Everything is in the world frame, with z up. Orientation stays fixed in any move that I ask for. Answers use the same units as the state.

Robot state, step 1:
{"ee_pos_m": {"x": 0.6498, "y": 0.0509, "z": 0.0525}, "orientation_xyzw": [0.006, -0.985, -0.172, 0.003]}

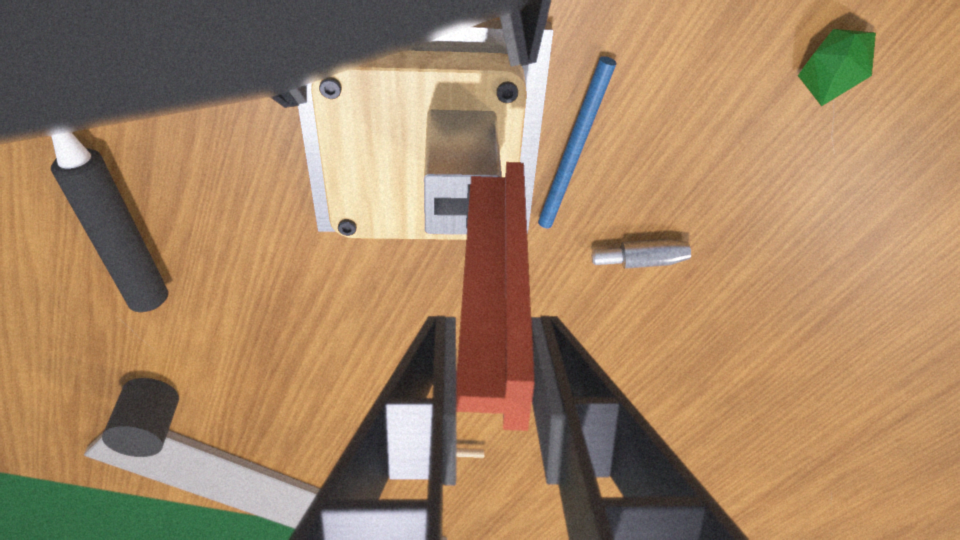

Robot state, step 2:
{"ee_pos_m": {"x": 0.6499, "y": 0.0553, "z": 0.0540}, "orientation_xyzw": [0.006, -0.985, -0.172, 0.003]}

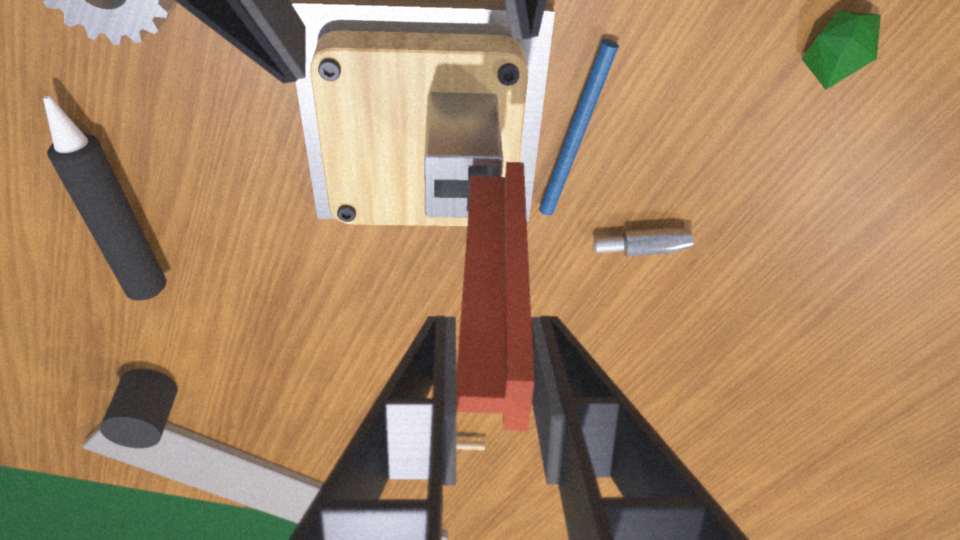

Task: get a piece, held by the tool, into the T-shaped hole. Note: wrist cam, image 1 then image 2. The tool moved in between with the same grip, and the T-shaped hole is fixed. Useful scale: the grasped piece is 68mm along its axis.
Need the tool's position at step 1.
{"x": 0.6498, "y": 0.0509, "z": 0.0525}

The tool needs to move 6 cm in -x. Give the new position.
{"x": 0.5899, "y": 0.0553, "z": 0.0540}

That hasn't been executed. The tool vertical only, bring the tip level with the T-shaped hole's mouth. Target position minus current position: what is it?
{"x": 0.0000, "y": 0.0000, "z": -0.0022}
